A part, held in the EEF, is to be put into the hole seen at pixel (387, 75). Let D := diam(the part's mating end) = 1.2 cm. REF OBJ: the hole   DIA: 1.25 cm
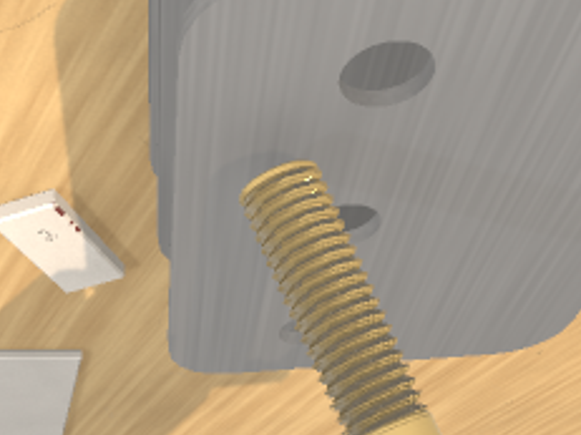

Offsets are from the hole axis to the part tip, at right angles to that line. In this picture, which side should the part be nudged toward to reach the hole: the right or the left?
It should be nudged toward the right.
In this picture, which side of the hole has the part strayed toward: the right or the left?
It has strayed toward the left.
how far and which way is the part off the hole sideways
16.7 mm left
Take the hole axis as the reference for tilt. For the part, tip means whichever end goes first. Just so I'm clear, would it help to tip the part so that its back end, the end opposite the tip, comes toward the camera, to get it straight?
Yes
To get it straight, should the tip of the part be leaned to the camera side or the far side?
Lean it 15° to the far side.
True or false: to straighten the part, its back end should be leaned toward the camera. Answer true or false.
true
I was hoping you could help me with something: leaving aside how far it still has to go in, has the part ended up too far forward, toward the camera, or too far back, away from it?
back
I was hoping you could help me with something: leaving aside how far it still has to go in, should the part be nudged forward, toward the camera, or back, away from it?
forward
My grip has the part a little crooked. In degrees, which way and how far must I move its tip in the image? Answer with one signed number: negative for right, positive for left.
-14°
